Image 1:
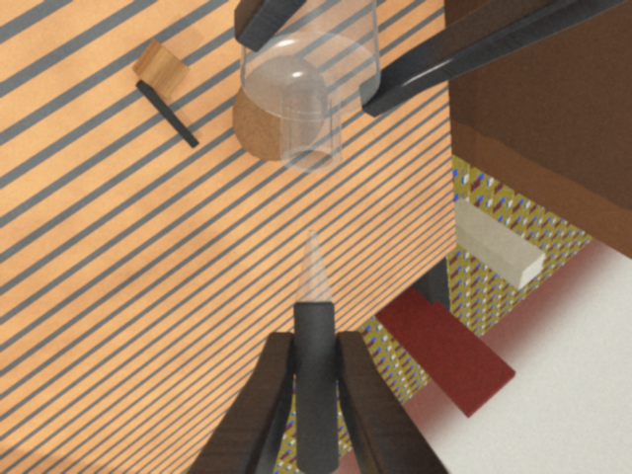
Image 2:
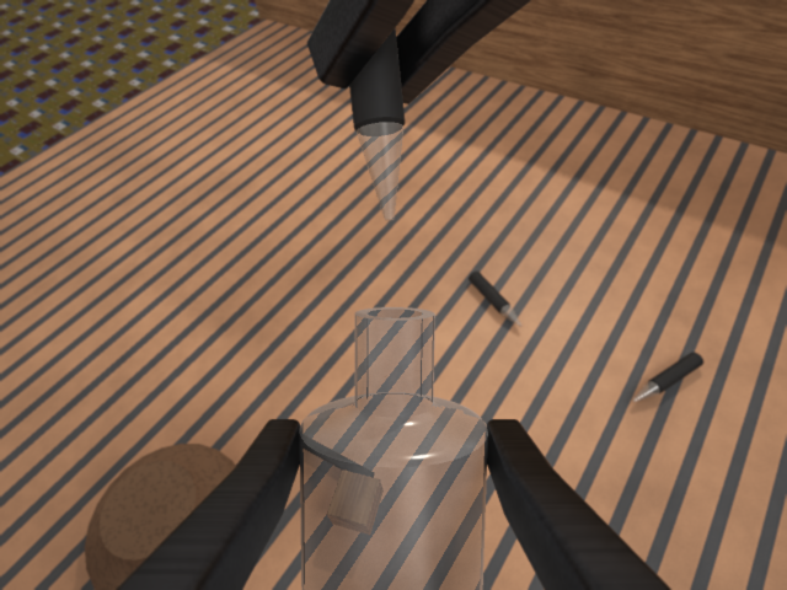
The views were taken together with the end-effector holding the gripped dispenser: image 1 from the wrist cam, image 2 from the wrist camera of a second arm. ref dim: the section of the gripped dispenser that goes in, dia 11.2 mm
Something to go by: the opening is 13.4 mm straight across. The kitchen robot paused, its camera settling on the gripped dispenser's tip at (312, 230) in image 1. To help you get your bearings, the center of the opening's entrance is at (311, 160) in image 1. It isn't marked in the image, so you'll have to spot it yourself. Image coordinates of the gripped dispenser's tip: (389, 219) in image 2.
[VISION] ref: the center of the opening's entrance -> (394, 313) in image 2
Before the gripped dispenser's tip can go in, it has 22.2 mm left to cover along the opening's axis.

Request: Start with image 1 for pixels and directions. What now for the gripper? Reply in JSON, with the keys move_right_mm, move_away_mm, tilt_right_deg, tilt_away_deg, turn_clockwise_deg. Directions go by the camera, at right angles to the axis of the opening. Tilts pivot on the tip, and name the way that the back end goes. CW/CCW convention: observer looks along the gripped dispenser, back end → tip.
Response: {"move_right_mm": 0.0, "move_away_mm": -2.2, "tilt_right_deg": -1, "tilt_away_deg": -9, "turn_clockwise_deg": 0}
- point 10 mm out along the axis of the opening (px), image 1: (311, 190)
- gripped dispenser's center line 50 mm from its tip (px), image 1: (316, 401)
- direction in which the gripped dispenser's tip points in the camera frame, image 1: [-0.03, -0.99, 0.11]
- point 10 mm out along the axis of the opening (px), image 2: (395, 271)
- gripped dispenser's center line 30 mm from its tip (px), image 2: (376, 92)
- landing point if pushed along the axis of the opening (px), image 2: (388, 312)
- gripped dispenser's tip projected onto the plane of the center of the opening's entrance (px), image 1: (311, 163)
